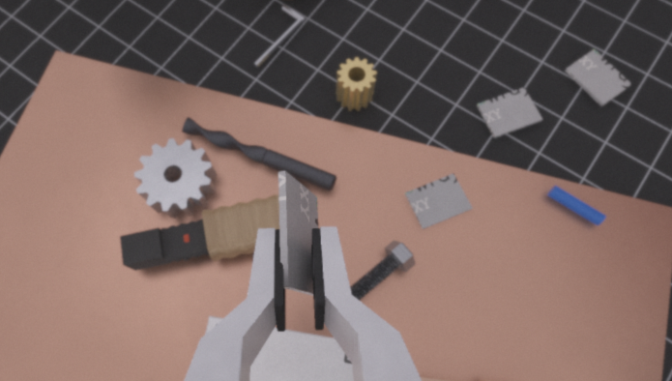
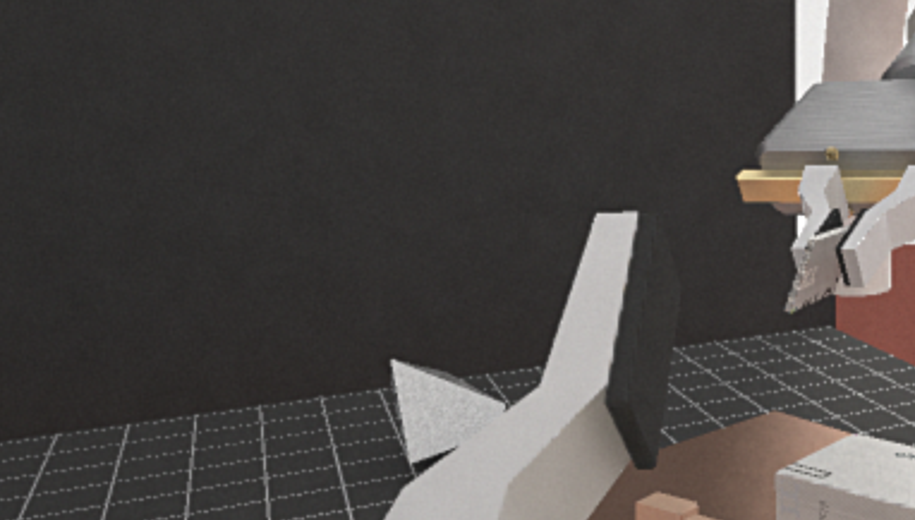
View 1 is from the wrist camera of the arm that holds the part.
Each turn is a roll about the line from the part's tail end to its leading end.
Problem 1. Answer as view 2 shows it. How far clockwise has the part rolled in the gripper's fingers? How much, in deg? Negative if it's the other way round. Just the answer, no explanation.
23

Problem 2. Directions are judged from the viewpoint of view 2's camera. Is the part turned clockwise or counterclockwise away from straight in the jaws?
Clockwise

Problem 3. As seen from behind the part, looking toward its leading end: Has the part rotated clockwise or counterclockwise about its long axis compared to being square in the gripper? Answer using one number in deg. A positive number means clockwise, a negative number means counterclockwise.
-23

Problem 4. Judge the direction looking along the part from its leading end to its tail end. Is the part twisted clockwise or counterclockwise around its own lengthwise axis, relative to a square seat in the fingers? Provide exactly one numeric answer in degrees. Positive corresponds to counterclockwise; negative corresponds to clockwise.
-23
